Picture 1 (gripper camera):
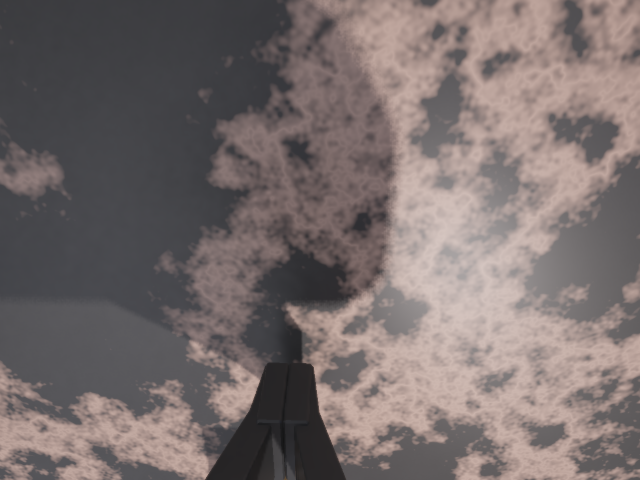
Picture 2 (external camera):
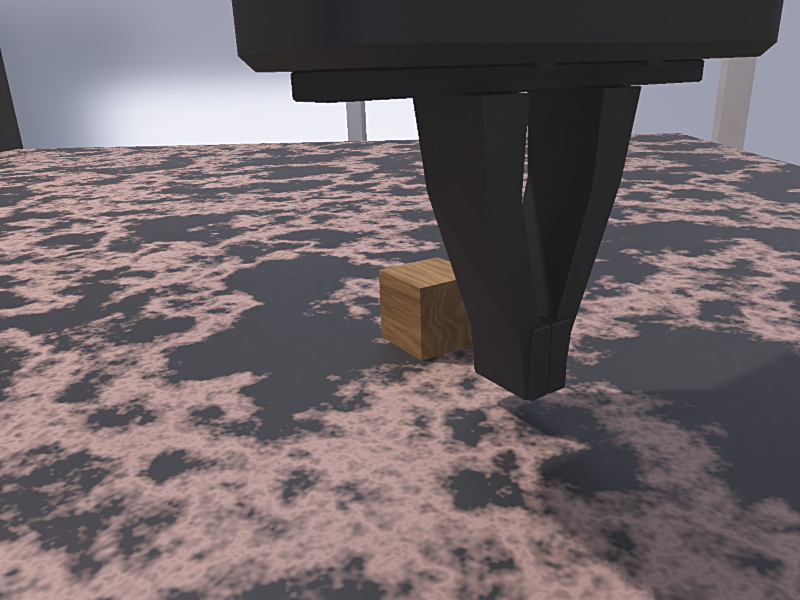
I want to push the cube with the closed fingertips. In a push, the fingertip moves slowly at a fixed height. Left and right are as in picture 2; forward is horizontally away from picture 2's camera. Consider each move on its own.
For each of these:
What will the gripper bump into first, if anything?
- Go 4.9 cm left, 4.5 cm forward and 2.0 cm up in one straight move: The cube
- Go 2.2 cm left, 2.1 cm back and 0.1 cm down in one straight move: Nothing
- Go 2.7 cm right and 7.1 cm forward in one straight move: Nothing
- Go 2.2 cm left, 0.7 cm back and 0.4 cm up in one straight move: Nothing
